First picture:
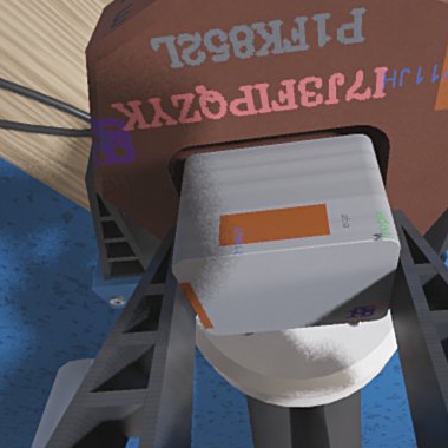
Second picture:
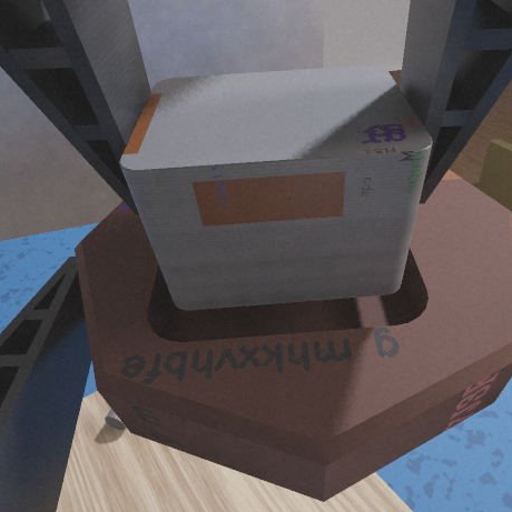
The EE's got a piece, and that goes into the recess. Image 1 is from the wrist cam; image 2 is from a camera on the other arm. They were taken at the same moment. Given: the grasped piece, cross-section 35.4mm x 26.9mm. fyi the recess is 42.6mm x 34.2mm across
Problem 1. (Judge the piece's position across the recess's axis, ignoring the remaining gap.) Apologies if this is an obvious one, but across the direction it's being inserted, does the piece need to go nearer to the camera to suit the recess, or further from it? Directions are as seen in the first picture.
further
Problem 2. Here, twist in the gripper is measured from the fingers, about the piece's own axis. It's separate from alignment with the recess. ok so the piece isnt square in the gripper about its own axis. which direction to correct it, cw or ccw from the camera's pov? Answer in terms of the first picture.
cw
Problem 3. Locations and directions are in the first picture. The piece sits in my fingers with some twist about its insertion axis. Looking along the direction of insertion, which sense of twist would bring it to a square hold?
Clockwise
